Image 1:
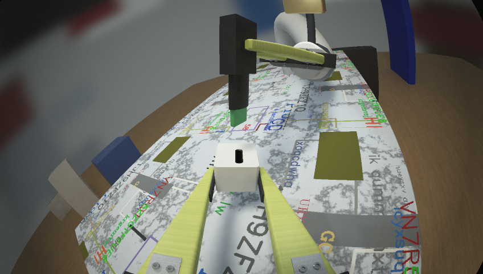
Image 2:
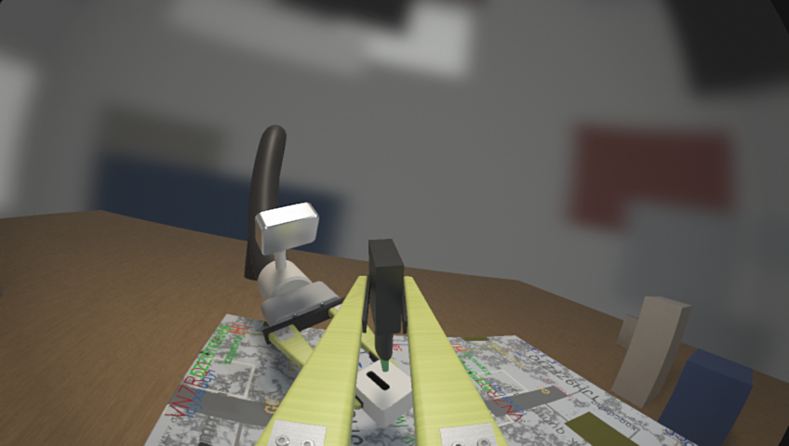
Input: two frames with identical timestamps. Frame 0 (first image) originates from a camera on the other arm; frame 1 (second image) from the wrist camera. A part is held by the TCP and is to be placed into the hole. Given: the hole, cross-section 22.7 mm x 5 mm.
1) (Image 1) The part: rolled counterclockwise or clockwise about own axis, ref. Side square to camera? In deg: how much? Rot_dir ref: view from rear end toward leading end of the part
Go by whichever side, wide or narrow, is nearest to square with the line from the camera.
Clockwise, 31°
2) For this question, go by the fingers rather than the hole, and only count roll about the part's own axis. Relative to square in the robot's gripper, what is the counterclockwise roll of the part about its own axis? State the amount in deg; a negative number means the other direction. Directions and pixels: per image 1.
+10
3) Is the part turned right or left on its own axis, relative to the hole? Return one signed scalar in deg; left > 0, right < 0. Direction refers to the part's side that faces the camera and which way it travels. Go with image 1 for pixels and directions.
+32
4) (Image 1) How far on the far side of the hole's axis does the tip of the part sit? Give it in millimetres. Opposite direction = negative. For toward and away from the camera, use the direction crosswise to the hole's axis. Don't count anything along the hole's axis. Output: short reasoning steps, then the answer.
Image 1: leading end at (238, 123), hole at (239, 155)
Image 2: leading end at (383, 361), hole at (377, 380)
Let g be the gap along the axis, d the offset away from image 1's camera, and s the offset to the right in image 1
s ≈ -0.3 mm
In image 1 it looks 28.4 mm out along the axis: 0.85 g + 0.52 d = 28.4
In image 2 it looks 14.2 mm out along the axis: 0.63 g - 0.62 d - 0.48 s = 14.2
Solving: g = 29.2 mm, d = 7.0 mm
Answer: +7.0
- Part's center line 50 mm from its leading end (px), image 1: (239, 65)
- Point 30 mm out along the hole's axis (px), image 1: (239, 125)
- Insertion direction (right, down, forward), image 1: [0.00, 0.89, 0.45]
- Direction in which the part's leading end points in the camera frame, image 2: [-0.01, 0.93, 0.37]
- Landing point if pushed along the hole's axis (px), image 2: (383, 385)
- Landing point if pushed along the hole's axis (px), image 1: (238, 152)
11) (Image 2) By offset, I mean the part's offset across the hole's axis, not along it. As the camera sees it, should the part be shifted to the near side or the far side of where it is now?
the far side
